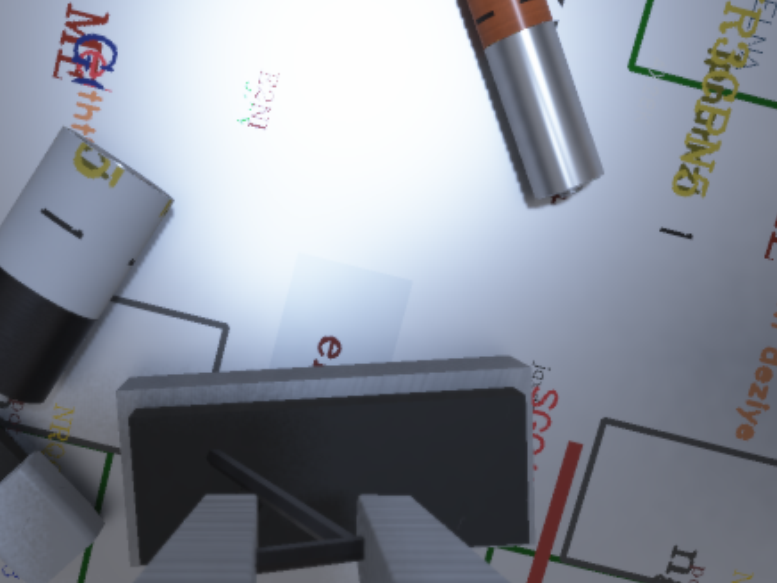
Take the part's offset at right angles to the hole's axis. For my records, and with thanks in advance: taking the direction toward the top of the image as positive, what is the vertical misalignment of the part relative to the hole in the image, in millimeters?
+12.5 mm
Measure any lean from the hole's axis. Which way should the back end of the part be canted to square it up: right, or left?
It should be canted left.
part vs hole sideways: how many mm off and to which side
6.2 mm, left
